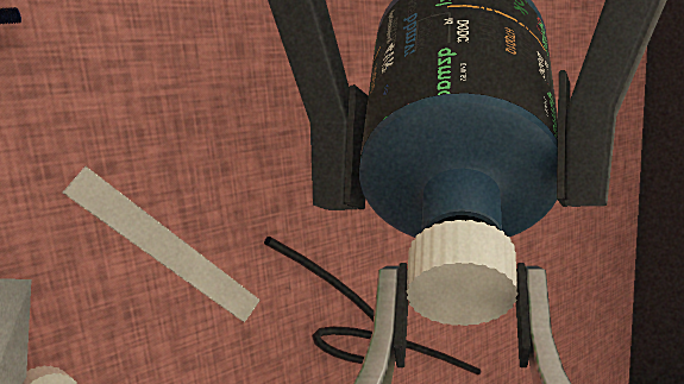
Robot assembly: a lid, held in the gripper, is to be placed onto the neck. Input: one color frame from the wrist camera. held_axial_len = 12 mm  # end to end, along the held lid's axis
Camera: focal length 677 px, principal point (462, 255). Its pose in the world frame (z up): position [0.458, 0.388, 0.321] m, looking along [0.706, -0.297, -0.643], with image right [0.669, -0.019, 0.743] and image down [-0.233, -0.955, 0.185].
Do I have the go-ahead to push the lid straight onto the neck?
Yes. It's lined up and straight, so guide it straight on.
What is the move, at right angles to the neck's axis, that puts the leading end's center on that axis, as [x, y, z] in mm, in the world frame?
[-0.1, 0.1, 0.0]
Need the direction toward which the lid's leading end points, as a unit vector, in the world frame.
[0.62, 0.57, -0.54]
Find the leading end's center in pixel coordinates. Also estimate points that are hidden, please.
(462, 254)
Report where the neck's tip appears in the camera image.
(461, 236)
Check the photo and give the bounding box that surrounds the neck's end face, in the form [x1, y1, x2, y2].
[421, 210, 501, 261]
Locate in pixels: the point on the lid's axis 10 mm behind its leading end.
(462, 290)
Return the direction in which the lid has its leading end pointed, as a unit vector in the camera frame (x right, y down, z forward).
[0.00, -0.79, 0.61]
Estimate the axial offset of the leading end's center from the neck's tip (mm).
5 mm
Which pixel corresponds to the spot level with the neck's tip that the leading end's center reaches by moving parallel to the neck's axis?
(462, 237)
